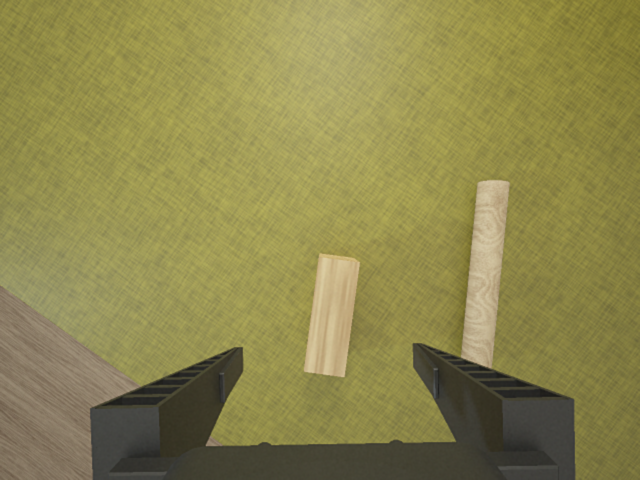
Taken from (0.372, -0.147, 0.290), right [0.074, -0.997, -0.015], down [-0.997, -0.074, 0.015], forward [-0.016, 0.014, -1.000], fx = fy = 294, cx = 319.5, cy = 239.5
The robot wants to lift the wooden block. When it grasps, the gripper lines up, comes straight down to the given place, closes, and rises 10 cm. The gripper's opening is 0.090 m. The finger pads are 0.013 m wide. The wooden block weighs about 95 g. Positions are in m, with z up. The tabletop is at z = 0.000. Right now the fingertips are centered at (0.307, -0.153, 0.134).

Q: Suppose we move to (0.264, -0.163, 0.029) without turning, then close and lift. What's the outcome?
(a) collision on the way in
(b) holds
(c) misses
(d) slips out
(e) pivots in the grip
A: b

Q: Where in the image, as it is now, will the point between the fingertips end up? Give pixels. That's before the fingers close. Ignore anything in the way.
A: (332, 357)

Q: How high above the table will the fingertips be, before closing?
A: 0.029 m
